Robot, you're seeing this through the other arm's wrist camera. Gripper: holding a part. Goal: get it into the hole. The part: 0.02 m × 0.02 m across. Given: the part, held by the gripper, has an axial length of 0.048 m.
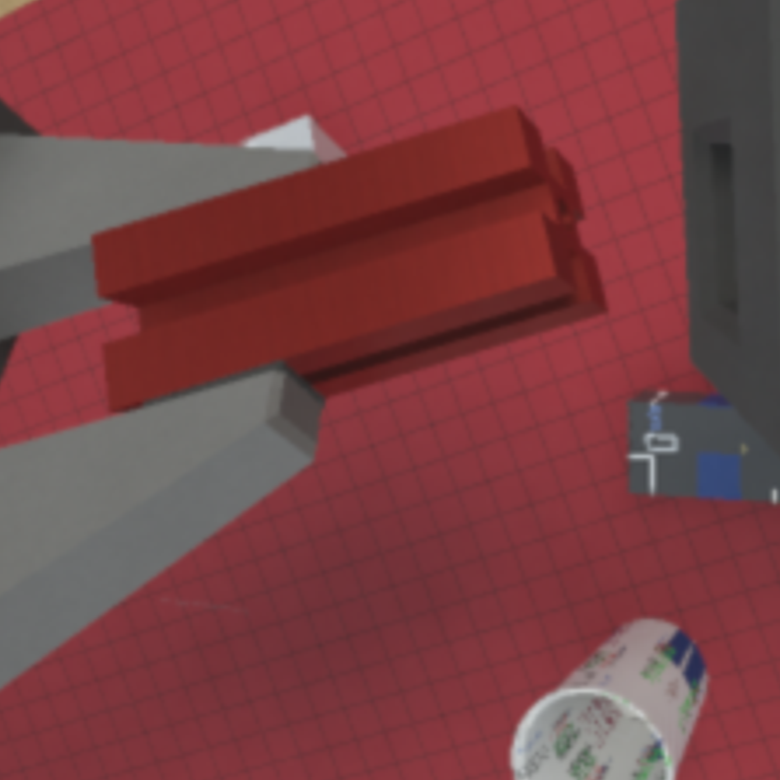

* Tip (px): (565, 215)
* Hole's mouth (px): (713, 227)
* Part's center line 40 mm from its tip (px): (237, 315)
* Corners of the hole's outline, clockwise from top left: (695, 144), (727, 135), (735, 325), (702, 303)
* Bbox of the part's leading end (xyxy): [516, 104, 609, 312]
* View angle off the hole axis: 79.4°
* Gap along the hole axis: 16.7 mm
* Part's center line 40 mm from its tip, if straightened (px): (172, 231)
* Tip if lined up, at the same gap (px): (567, 234)
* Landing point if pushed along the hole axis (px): (707, 209)
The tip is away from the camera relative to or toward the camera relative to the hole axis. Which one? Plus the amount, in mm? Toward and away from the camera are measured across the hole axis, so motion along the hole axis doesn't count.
Unclear from this view: somewhere between 2.0 mm toward and 8.0 mm away. I'd look again from closer, or from another side.
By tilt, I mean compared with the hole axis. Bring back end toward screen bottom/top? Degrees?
Toward screen top, 14.5°
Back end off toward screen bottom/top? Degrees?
Toward screen bottom, 14.5°
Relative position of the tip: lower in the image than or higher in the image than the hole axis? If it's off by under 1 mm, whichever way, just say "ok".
Higher
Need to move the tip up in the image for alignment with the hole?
No
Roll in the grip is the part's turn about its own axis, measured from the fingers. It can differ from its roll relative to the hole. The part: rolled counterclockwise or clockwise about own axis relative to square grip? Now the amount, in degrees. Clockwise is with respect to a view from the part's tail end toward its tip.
Clockwise, 25.6°
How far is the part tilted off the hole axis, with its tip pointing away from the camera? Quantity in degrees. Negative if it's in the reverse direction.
-15.2
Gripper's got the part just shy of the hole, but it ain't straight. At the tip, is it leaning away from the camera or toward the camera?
Toward
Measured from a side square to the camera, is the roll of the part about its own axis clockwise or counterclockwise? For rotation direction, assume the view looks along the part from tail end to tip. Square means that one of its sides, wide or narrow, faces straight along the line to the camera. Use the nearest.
Counterclockwise
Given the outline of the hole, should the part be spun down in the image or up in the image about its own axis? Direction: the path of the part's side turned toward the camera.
Down
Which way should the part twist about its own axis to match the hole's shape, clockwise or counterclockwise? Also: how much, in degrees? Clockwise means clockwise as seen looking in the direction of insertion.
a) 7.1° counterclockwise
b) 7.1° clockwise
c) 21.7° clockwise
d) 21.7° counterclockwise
c
